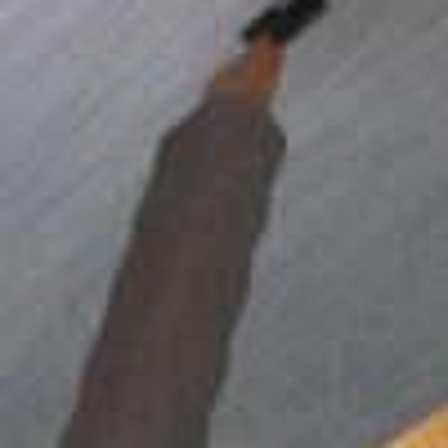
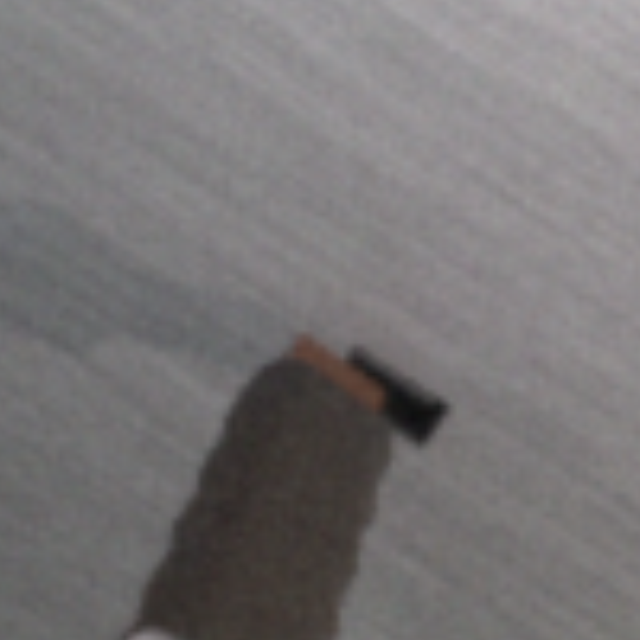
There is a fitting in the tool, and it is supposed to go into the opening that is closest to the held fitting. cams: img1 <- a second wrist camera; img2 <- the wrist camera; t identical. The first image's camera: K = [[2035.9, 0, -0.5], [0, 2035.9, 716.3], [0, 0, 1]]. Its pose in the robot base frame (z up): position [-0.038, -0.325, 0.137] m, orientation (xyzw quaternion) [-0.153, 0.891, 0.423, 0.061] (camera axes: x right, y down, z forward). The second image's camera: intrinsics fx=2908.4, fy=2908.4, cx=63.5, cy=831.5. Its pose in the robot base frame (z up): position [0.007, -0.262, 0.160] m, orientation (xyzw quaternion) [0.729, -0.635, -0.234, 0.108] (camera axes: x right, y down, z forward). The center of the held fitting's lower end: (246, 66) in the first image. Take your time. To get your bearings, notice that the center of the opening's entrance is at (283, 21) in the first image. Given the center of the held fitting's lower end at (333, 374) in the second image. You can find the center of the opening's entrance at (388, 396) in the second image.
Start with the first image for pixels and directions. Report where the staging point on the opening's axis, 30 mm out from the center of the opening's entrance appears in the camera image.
(202, 302)

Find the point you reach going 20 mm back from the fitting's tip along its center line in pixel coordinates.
(191, 246)

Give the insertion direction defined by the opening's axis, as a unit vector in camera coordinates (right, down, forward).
[0.24, -0.74, 0.63]

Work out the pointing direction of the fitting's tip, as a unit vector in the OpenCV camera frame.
[0.24, -0.74, 0.63]

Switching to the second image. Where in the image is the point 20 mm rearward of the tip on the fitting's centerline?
(278, 515)

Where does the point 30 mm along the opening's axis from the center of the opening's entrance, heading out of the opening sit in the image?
(313, 623)

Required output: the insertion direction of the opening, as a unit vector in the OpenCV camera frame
[0.20, -0.45, 0.87]

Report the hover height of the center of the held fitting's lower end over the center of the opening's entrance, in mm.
1.7

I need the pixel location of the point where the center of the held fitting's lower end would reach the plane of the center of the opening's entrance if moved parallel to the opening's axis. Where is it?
(337, 364)

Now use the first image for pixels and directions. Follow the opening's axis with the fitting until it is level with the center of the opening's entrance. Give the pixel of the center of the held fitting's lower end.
(250, 52)

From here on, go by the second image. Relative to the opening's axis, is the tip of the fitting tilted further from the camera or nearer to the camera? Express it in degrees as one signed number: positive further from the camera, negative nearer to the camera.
0

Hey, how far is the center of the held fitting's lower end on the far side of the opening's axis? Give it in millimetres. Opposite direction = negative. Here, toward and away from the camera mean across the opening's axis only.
-0.7

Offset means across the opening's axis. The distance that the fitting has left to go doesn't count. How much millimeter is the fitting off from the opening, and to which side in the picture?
3.1 mm to the left
